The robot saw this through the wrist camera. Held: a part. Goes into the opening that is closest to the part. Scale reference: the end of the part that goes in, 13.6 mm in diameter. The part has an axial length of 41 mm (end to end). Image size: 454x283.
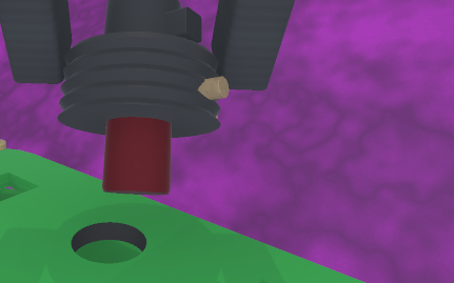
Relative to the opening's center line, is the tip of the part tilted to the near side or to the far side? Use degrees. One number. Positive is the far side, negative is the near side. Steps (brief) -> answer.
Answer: If it were straight, the part would be seen about 65° from end-on
It's seen about 93° from end-on
Its rear end leans 93 - 65 = 28° to the far side, so its tip points to the near side
Answer: -28

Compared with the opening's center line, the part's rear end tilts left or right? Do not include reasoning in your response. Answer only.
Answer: Right

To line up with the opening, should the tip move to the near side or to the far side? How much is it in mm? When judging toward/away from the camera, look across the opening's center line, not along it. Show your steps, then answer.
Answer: Tip at (136, 192), opening at (109, 241)
Gap along the axis ≈ 10.6 mm
Pushed straight in, it lands at (134, 241)
Its miss has a component of 0.5 px to the near side
Scale that way ≈ 2.7 px/mm
Offset = 0.5 / 2.7 = 0.2 mm
Answer: 0.2 mm to the far side
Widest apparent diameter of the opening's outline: 75 px
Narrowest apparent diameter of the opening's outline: 41 px
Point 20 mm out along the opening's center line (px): (111, 146)
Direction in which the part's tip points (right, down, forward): [-0.04, 0.95, -0.29]
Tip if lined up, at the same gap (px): (110, 192)
